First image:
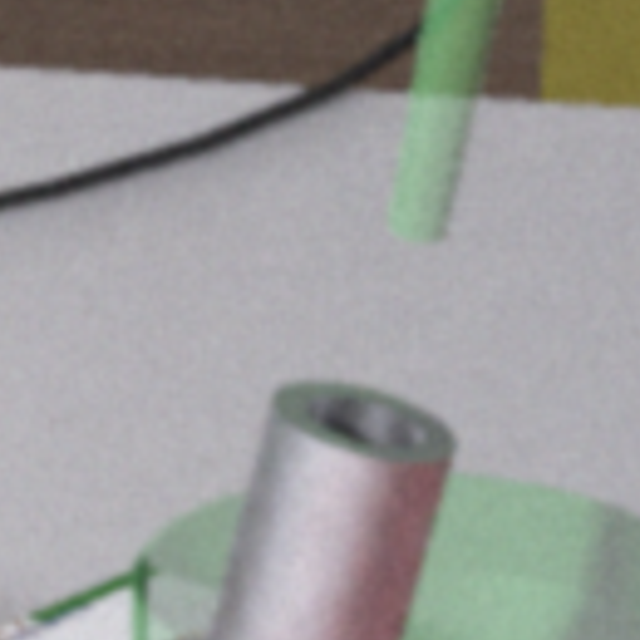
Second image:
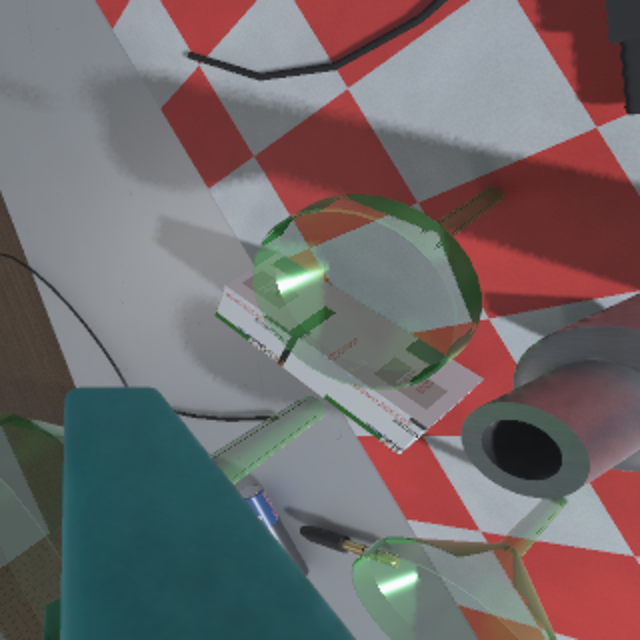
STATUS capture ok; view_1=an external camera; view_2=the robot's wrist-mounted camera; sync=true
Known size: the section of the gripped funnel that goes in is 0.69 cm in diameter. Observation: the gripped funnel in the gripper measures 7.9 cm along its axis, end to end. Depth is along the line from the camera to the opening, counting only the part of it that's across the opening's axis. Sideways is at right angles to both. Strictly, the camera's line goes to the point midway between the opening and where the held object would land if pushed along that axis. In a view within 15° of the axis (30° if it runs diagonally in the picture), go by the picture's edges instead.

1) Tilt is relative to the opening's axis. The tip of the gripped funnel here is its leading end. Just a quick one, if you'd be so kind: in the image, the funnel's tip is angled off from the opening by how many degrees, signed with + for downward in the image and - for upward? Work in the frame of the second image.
-7.8°
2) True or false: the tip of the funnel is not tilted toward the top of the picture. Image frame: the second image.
False
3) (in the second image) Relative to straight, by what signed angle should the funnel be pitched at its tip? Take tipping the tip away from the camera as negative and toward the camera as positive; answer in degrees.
+3.4°
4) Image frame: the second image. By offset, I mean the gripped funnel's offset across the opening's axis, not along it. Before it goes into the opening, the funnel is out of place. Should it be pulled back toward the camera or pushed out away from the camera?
Pulled back
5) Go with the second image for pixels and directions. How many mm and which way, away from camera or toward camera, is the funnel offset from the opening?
23.4 mm away from the camera.
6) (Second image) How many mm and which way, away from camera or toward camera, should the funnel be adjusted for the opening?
23.4 mm toward the camera.
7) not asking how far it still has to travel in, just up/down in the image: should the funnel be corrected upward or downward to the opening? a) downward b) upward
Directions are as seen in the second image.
a
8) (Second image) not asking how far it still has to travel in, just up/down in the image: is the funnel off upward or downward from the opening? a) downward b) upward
b
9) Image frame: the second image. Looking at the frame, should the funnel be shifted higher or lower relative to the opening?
Lower
